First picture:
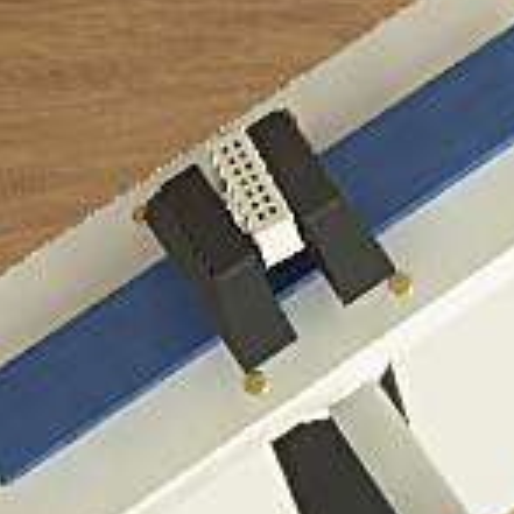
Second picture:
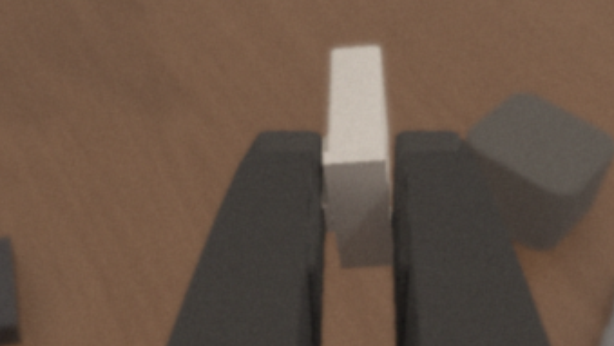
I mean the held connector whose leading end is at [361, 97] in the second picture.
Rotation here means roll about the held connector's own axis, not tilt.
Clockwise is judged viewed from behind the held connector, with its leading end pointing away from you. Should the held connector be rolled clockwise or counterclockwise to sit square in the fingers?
clockwise
